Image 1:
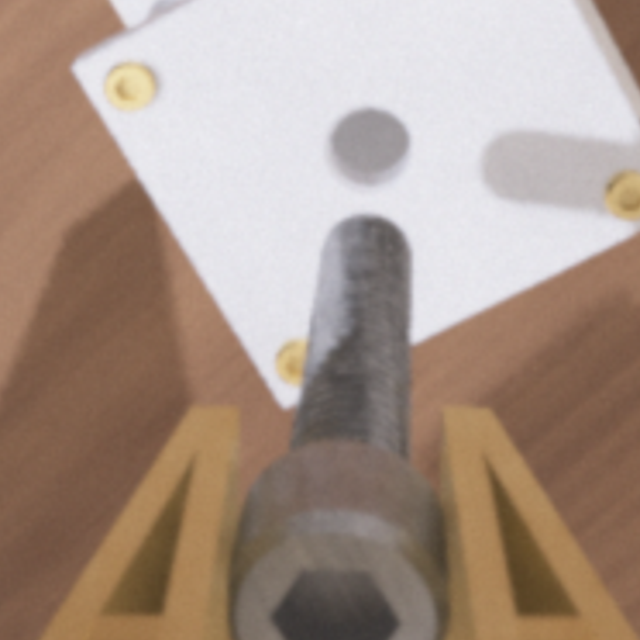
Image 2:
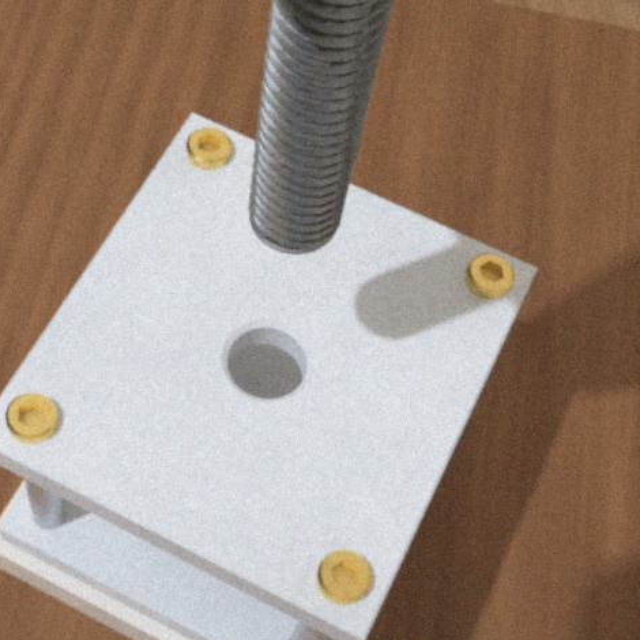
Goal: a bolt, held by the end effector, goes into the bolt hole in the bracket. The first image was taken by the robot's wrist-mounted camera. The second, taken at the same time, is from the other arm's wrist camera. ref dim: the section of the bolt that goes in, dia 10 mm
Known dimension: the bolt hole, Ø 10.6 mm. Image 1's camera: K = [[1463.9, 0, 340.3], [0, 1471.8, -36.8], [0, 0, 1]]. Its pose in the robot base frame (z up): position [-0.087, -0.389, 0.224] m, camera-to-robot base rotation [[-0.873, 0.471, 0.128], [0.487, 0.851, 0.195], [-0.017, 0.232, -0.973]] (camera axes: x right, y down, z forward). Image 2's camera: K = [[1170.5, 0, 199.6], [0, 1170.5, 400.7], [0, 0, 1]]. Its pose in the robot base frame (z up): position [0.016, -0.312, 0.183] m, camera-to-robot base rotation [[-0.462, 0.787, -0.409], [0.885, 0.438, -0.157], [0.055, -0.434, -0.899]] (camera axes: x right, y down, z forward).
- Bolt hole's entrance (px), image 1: (370, 149)
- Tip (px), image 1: (367, 254)
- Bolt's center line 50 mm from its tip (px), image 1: (341, 547)
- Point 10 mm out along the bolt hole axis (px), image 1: (371, 179)
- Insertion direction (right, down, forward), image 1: [0.02, -0.23, 0.97]
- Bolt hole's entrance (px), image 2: (267, 359)
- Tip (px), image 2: (293, 217)
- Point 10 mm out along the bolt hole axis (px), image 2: (276, 322)
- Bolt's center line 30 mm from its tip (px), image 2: (328, 15)
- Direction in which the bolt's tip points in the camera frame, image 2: [-0.02, 0.42, 0.91]
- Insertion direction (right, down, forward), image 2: [-0.05, 0.43, 0.90]
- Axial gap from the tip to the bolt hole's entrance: 32.3 mm
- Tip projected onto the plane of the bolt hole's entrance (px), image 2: (262, 358)
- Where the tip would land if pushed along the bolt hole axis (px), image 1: (367, 146)
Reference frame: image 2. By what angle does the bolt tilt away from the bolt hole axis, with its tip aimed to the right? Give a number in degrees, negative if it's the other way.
+1.5
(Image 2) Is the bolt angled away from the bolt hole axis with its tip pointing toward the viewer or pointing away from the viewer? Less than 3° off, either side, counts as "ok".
ok
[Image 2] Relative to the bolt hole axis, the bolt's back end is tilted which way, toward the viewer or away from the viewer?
Toward
